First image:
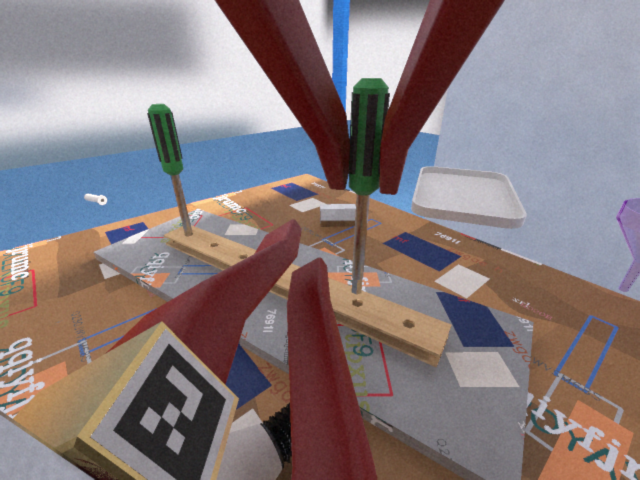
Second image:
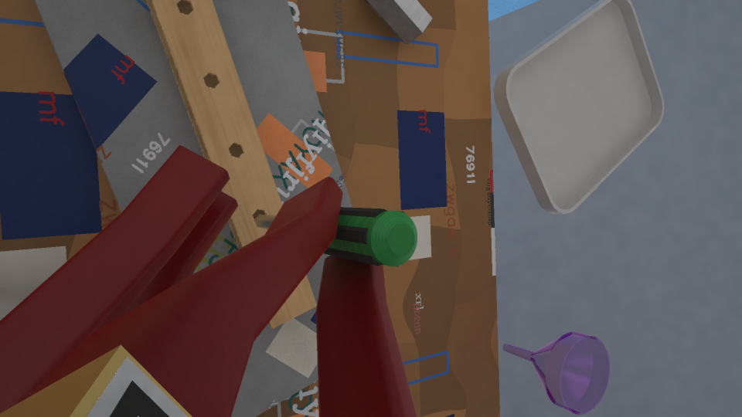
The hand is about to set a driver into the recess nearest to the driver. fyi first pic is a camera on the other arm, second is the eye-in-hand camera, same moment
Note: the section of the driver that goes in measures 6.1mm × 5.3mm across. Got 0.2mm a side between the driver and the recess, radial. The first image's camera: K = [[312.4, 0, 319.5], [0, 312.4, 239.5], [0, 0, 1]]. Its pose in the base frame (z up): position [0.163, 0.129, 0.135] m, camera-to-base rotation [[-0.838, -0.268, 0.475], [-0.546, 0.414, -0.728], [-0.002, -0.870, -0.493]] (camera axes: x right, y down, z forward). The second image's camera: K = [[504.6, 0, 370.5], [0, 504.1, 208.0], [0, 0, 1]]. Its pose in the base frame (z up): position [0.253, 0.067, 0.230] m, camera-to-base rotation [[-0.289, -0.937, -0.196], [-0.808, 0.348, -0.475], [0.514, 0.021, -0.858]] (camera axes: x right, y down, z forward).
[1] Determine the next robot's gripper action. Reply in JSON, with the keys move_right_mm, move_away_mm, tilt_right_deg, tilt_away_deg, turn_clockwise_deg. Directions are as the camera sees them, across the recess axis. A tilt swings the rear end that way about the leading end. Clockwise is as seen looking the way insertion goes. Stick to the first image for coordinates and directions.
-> {"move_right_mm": 1.0, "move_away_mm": 3.3, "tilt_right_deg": 0, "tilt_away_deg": 0, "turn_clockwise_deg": -4}

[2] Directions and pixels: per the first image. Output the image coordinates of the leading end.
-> (356, 291)

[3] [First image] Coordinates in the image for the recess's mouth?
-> (357, 302)

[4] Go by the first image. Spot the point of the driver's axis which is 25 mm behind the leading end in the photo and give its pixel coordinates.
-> (359, 252)

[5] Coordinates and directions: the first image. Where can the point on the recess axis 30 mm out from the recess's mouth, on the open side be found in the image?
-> (360, 258)

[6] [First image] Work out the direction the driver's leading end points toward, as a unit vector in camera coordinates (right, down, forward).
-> [0.00, 0.87, 0.49]

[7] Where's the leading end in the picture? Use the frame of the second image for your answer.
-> (261, 221)

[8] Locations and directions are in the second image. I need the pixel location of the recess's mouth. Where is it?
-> (259, 216)

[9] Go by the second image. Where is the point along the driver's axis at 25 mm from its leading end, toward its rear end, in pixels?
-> (283, 224)

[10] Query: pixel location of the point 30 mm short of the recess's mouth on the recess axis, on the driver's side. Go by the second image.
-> (285, 219)

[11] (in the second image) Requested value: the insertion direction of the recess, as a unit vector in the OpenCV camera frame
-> [-0.51, -0.02, 0.86]

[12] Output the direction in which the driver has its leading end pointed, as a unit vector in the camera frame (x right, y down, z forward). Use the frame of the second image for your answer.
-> [-0.51, -0.02, 0.86]

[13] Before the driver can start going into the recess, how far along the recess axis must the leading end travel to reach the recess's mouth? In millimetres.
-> 11 mm

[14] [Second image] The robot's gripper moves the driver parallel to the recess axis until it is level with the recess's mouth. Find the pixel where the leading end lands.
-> (253, 220)

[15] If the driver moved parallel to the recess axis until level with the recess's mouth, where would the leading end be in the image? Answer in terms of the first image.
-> (355, 306)
